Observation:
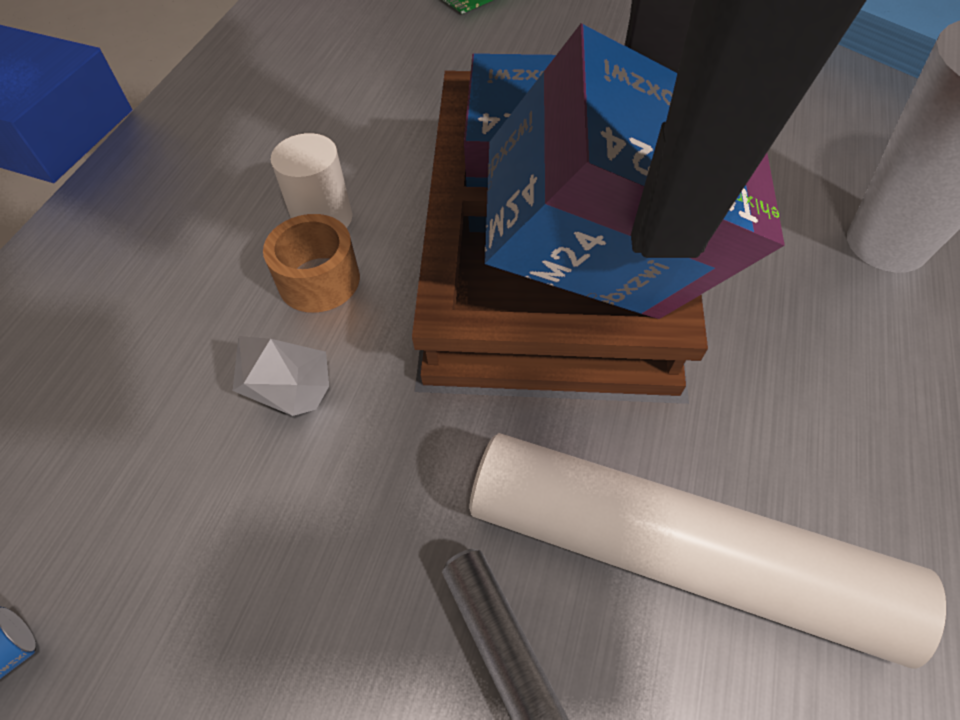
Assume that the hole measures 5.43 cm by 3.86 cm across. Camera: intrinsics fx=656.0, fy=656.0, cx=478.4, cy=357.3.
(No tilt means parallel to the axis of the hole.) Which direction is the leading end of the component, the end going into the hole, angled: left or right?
left
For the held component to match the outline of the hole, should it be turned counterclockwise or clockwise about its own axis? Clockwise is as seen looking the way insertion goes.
Clockwise
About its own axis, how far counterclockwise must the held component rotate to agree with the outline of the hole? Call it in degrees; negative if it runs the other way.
-2
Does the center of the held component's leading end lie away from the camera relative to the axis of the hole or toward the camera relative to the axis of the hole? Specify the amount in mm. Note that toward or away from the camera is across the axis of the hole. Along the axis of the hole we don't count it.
Toward, 2.2 mm
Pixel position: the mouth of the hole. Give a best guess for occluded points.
(553, 255)
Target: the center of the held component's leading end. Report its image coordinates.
(575, 232)
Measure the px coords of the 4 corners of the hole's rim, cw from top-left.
(462, 200), (645, 205), (654, 317), (452, 310)
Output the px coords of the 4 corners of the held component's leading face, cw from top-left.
(489, 142), (648, 206), (658, 319), (484, 263)
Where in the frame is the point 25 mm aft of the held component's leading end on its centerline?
(638, 177)
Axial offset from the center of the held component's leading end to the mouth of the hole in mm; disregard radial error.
14.1 mm
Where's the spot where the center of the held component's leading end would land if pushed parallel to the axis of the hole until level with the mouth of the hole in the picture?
(570, 264)
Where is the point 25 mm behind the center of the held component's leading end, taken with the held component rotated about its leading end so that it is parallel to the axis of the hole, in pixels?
(586, 162)
